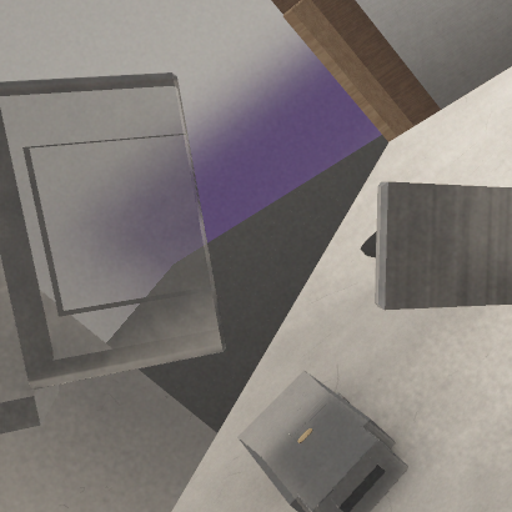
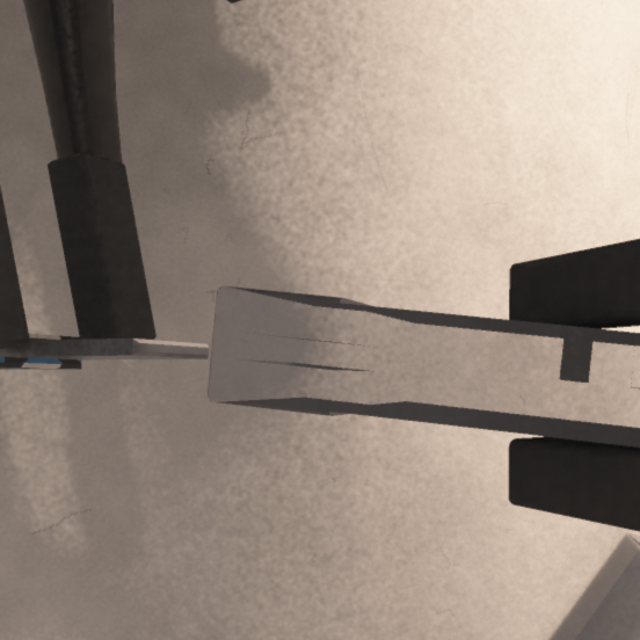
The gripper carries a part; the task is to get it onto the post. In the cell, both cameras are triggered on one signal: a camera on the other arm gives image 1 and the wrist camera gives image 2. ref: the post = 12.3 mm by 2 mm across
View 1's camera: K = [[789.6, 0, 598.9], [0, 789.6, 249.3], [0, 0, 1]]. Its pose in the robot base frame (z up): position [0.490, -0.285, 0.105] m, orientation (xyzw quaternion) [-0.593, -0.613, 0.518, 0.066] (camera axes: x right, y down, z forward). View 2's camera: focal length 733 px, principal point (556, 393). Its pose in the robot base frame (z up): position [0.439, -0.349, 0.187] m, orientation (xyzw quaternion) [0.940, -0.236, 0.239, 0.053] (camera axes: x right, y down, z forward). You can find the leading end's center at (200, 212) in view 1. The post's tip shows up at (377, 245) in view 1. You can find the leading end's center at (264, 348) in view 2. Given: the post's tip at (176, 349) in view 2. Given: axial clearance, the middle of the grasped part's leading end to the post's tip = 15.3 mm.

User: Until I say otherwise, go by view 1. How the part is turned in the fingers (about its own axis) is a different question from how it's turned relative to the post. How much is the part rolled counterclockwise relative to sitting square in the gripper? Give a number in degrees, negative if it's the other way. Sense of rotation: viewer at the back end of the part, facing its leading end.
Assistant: 1
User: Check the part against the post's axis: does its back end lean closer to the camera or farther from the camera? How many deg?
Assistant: 6° farther
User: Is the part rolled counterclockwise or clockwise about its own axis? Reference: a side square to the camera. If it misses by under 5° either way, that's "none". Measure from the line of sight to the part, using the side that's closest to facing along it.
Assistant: none
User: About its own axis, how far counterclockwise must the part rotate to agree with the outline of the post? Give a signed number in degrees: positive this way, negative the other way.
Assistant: 0
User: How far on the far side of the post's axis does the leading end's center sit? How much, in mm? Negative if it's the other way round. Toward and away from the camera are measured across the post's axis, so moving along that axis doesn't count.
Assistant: 0
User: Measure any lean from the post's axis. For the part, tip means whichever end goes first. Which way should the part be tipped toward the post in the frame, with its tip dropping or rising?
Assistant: dropping
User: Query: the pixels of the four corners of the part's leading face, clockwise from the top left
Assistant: (176, 70), (227, 353), (220, 326), (177, 85)
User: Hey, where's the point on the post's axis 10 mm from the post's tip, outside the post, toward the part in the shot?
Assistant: (266, 245)
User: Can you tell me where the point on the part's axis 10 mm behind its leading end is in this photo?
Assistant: (61, 229)
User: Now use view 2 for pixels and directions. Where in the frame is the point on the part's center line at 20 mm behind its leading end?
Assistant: (430, 365)
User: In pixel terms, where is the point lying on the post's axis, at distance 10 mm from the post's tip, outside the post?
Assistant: (242, 348)
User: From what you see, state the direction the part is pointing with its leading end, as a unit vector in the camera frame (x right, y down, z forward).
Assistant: [-0.99, -0.11, 0.10]
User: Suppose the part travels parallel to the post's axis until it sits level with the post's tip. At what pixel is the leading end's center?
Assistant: (158, 349)
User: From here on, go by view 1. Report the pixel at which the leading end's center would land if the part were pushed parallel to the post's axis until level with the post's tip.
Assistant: (378, 216)
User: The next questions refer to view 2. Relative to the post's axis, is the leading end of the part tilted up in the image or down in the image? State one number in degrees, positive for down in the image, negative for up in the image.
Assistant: -6
